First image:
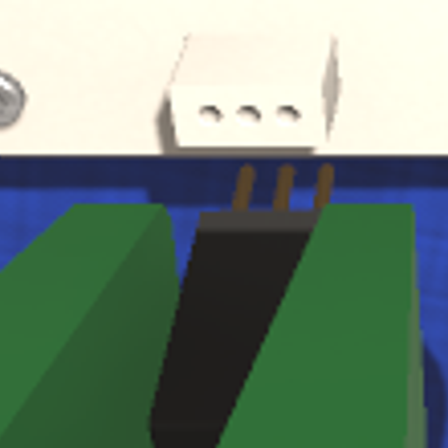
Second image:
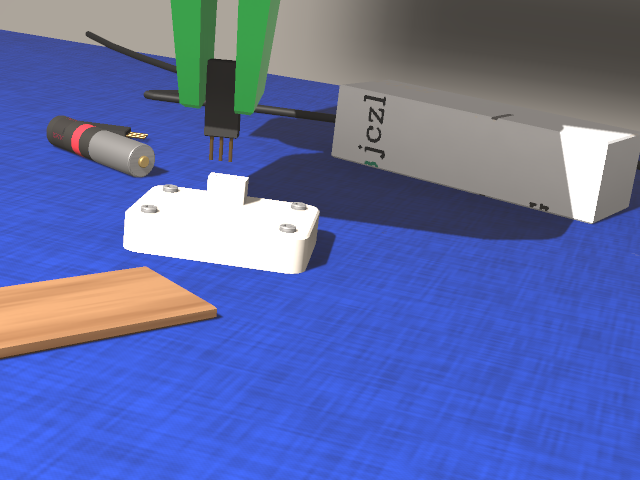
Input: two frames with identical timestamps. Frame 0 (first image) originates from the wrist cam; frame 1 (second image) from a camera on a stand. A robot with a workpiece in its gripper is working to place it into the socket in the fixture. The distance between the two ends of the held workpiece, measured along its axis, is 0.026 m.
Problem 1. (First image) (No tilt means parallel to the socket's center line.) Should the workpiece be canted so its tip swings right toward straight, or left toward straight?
Right
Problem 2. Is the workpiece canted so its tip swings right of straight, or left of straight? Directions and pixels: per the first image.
Left
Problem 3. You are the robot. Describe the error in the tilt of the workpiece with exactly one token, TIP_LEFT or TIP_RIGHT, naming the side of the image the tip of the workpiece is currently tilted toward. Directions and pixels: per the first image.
TIP_LEFT
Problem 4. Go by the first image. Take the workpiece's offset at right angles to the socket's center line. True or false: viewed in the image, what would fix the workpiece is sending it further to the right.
False
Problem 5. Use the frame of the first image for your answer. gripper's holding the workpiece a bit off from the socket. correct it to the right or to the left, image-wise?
to the left
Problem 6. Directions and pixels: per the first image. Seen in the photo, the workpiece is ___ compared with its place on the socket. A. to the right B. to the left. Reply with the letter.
A
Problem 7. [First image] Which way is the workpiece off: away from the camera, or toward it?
away
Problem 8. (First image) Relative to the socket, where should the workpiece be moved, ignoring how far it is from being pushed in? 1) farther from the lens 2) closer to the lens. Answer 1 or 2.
2
